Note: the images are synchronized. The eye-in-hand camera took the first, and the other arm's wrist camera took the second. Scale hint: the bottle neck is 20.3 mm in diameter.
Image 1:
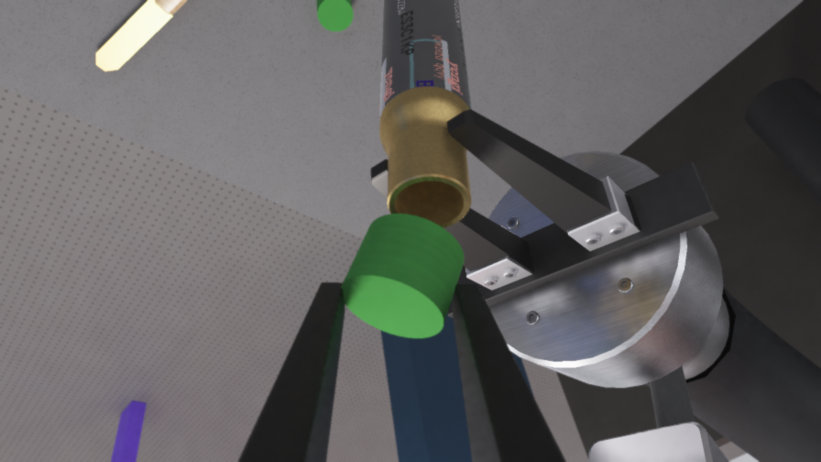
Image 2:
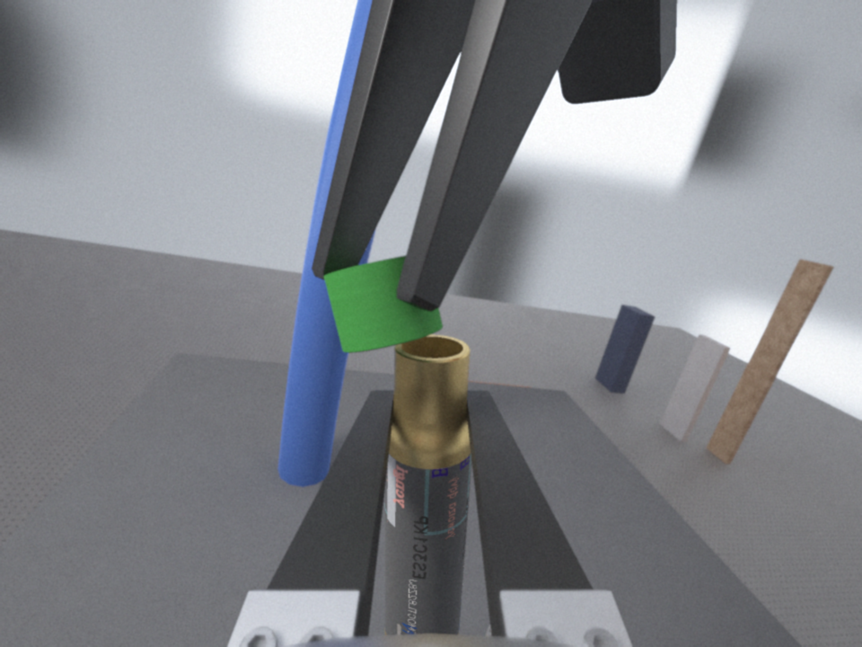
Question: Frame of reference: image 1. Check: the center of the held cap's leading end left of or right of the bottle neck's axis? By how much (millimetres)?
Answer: left, 3.7 mm
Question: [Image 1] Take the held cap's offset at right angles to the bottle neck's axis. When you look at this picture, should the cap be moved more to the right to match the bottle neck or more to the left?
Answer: right
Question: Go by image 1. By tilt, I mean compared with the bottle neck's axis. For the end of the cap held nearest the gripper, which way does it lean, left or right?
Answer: left
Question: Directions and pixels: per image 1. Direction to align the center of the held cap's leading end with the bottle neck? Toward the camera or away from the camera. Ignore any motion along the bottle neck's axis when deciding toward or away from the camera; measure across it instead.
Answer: toward
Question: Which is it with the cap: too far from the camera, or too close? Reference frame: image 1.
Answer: Too far from the camera, 11.2 mm.
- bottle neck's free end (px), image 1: [429, 204]
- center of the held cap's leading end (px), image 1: [415, 247]
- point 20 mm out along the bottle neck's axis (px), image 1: [432, 273]
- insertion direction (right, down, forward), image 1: [-0.01, -0.78, 0.63]
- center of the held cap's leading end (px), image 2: [393, 339]
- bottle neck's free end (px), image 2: [432, 346]
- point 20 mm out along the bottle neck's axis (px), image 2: [435, 272]
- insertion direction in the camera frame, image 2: [-0.03, 0.95, 0.31]
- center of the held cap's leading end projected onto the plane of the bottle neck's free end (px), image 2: [393, 354]
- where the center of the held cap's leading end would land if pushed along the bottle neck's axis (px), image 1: [415, 234]
